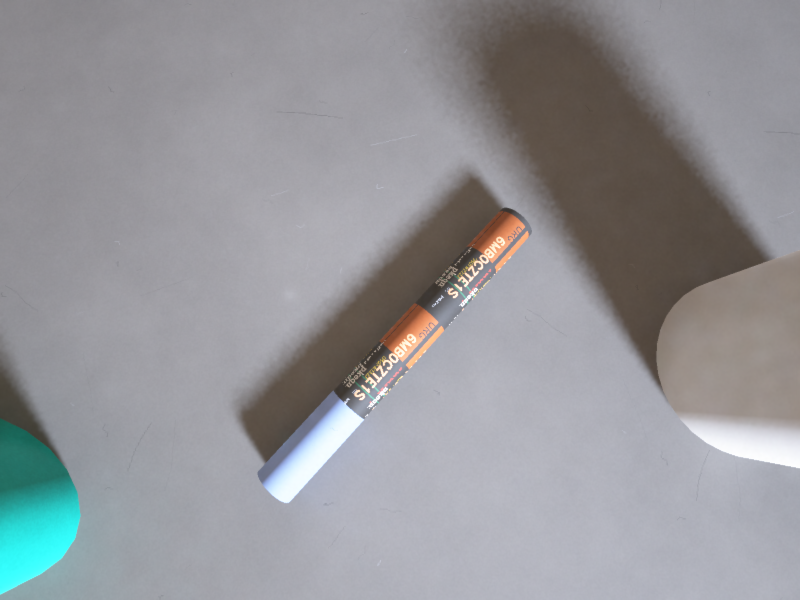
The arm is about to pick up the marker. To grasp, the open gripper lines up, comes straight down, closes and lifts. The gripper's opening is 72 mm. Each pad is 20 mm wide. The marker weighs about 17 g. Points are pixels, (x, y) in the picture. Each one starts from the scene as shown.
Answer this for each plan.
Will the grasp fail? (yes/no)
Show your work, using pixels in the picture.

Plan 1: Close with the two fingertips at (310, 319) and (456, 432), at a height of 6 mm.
Way in: clear.
The fingers overlap it by 10 mm from their tips.
Width at the pads: 16 mm
Once gripped, the pads press on it head-on.
Weight: about 17 g
Center of mass: (401, 347), 13 mm horizontally from the middle of where it's gripped
The pads can hold that.
Answer: no

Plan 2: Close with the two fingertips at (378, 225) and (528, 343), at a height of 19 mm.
Way in: clear.
Between the pads: nothing. They close 3 mm short of it.
Answer: yes

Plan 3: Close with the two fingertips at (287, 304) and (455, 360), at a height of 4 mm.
Way in: clear.
The fingers overlap it by 12 mm from their tips.
Width at the pads: 20 mm
Once gripped, the pads press on it head-on.
Weight: about 17 g
Center of mass: (401, 347), 2 mm horizontally from the middle of where it's gripped
The pads can hold that.
Answer: no

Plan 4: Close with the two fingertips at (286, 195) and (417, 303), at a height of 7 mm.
Way in: a finger hits the marker at (415, 329).
Answer: yes

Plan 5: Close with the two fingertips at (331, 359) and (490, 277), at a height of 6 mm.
Way in: a finger hits the marker at (484, 254).
Answer: yes
